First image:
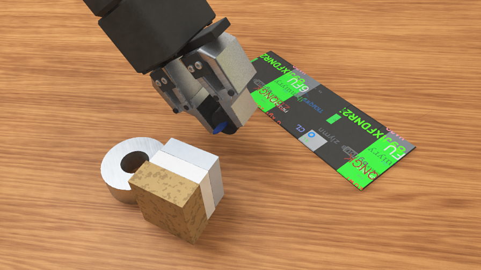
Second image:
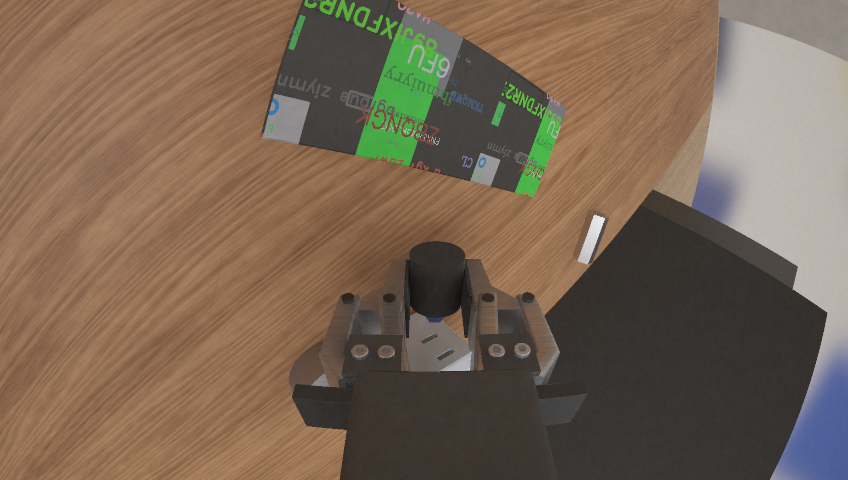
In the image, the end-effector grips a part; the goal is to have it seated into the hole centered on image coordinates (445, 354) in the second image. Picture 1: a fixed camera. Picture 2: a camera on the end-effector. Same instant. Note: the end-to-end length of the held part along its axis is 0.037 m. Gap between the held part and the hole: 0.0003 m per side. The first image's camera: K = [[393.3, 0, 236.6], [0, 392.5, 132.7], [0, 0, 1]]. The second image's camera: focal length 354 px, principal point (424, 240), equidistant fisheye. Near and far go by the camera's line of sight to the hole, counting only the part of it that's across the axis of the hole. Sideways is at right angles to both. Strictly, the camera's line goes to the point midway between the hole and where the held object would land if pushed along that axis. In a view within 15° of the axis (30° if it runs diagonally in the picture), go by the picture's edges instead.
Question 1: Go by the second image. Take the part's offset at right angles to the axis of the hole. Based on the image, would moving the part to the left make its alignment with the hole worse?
Yes
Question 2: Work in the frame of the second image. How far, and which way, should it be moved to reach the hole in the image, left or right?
6.0 mm right
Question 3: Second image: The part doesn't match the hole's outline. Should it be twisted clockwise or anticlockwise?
anticlockwise
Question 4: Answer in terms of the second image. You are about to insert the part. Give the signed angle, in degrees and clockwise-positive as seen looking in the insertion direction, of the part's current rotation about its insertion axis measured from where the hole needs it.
+37°
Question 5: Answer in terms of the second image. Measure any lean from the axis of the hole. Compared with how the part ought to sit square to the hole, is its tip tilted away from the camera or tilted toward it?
Toward it
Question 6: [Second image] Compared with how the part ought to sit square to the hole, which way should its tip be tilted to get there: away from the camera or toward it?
Away from the camera
